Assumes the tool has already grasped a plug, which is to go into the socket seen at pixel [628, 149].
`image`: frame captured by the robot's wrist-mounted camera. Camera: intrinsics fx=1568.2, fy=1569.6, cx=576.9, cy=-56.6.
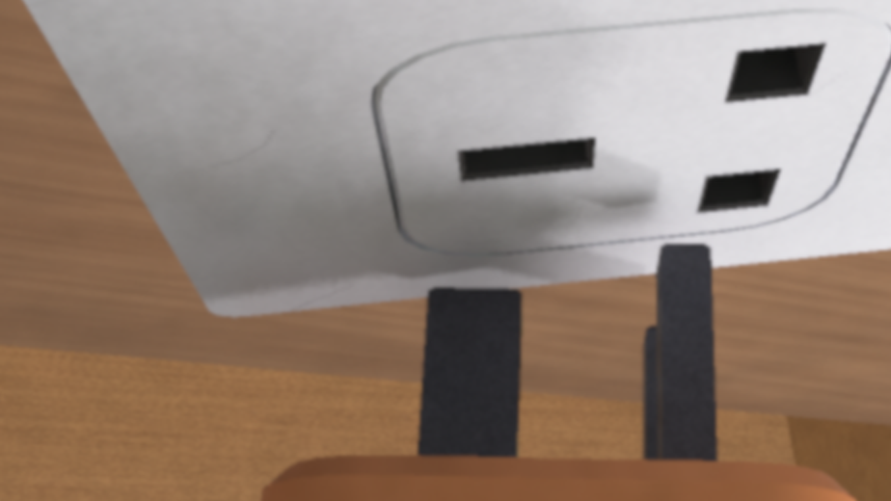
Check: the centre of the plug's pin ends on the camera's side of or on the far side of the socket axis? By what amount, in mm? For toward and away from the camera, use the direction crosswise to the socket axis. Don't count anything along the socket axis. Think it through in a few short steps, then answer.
Leading end at (563, 294), socket at (628, 149)
Gap along the axis ≈ 2.9 mm
Pushed straight in, it lands at (559, 262)
Its miss has a component of 102.1 px away from the camera
Scale that way ≈ 4.34 px/mm
Offset = 102.1 / 4.34 = 23.5 mm
Final answer: Far side, 23.5 mm
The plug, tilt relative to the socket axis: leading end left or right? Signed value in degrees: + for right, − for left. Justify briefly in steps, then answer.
Leading end at (563, 294)
10 mm back along its center line: (560, 412)
If it were straight, that would be at (576, 412)
The difference has a component of 15.5 px left
At about 12.07 px/mm, that's 15.5 / 12.07 = 1.3 mm
Its rear end leans asin(1.3 / 10) = 7° that way, so its leading end points right
Final answer: 7
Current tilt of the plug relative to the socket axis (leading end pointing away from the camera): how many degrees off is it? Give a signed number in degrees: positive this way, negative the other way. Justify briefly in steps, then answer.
If it were straight, the plug would be seen about 73° from end-on
It's seen about 72° from end-on
Its rear end leans 73 - 72 = 1° towards the camera, so its leading end points away from the camera
Final answer: 1
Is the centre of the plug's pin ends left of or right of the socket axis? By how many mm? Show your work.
Leading end at (563, 294), socket at (628, 149)
Gap along the axis ≈ 2.9 mm
Pushed straight in, it lands at (559, 262)
Its miss has a component of 81.4 px left
Scale that way ≈ 12.42 px/mm
Offset = 81.4 / 12.42 = 6.6 mm
Final answer: Left, 6.6 mm
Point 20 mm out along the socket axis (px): (666, 423)
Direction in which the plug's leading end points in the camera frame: [0.01, -0.86, 0.50]
